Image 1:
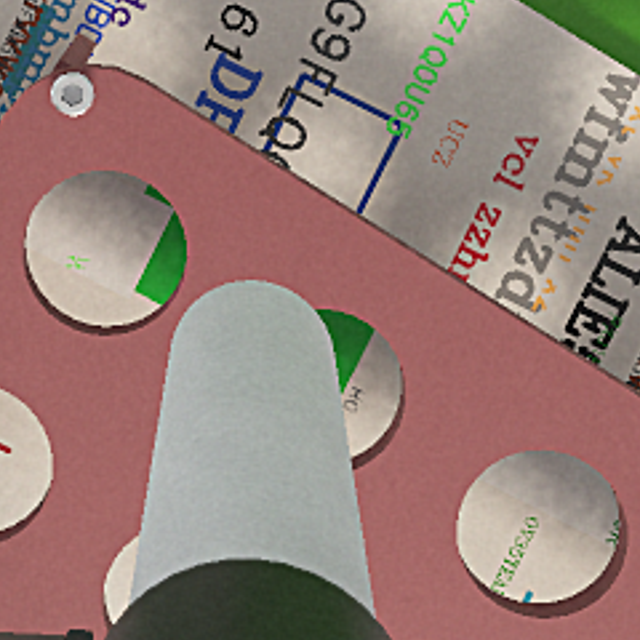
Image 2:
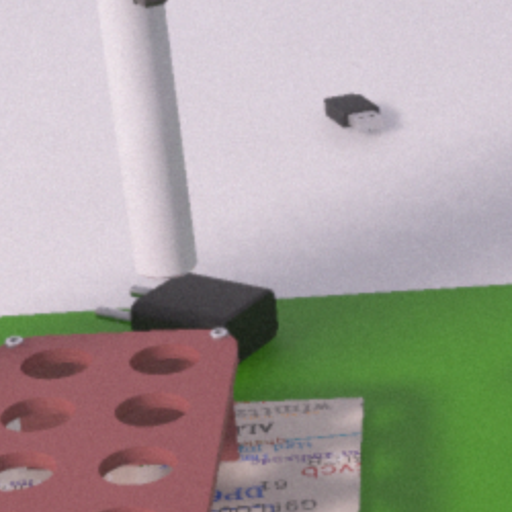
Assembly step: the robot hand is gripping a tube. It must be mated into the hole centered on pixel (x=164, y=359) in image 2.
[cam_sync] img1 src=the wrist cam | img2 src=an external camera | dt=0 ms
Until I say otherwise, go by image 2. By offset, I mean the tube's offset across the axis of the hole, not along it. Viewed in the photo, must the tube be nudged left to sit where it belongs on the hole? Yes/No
Yes

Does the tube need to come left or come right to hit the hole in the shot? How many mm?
Left, 3.2 mm

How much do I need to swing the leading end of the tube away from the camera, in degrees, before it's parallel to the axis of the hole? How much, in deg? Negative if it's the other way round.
1

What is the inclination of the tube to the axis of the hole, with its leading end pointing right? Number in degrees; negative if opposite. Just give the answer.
1

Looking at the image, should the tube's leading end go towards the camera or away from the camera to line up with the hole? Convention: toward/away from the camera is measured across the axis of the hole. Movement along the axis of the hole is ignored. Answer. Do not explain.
away

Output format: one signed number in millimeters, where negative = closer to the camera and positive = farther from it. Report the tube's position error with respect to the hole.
-16.3

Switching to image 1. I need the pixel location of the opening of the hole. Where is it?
[104, 252]

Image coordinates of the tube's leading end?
[252, 359]

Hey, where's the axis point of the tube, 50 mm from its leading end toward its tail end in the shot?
[251, 541]

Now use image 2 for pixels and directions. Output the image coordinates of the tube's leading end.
[166, 268]

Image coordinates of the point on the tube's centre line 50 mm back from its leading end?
[142, 85]

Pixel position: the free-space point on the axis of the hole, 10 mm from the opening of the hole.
[161, 326]

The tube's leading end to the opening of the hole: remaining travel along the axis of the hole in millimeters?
34.2 mm

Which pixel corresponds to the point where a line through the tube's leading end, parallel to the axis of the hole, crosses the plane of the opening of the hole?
[179, 384]

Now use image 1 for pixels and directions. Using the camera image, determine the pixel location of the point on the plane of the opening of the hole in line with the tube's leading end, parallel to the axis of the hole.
[244, 284]
